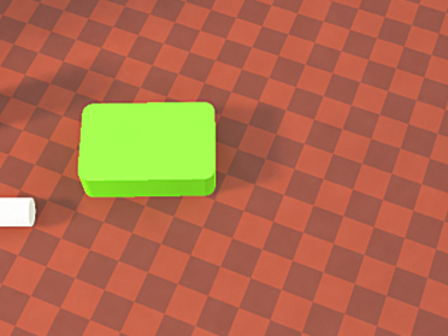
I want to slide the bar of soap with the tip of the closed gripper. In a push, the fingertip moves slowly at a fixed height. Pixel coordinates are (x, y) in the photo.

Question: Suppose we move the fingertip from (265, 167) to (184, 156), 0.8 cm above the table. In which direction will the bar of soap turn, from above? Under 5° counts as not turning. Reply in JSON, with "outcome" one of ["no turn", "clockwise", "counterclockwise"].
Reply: {"outcome": "no turn"}
